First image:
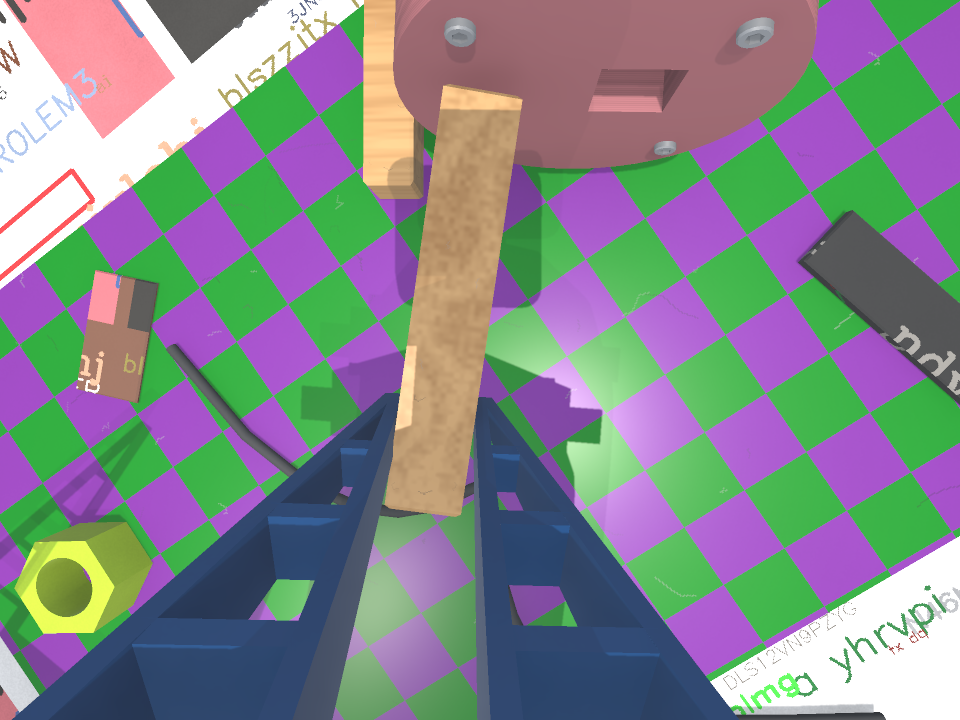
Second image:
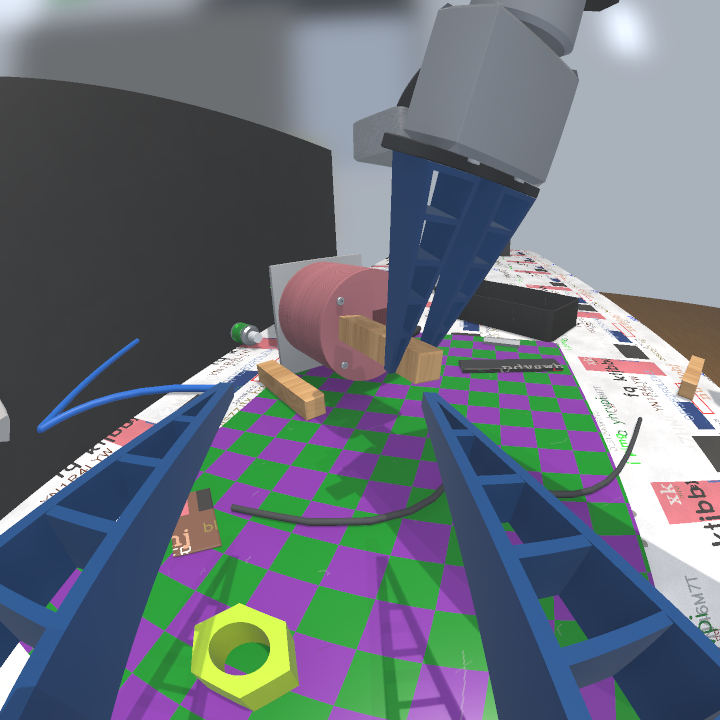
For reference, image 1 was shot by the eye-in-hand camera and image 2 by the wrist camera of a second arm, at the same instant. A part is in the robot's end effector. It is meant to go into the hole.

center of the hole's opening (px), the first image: [634, 92]
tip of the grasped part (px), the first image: [481, 106]
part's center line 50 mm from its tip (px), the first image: [448, 335]
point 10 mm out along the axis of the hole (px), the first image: [631, 139]
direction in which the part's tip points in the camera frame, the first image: [0.15, -0.99, -0.05]
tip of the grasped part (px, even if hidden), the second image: [348, 326]
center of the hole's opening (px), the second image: [381, 319]
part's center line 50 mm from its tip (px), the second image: [389, 346]
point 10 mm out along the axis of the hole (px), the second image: [390, 322]
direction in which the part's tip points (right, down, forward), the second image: [-0.49, -0.31, 0.82]
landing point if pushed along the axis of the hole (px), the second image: [344, 325]
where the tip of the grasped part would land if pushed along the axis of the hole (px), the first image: [483, 83]
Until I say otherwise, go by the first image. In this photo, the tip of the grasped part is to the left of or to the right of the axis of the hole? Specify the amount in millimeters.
left, 32 mm
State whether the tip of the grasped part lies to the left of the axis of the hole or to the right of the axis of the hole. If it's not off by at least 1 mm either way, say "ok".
left
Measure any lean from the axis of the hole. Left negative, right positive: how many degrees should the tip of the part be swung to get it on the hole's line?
-6°
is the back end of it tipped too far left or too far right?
left
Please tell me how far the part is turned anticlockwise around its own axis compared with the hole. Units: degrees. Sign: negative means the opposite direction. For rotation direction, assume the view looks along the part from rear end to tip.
-7
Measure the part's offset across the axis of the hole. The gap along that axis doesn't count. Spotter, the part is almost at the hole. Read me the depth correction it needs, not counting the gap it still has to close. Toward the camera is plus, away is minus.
-5 mm
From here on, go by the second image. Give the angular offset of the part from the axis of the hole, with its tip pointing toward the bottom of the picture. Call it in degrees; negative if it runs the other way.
-2
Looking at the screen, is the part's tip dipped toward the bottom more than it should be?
No
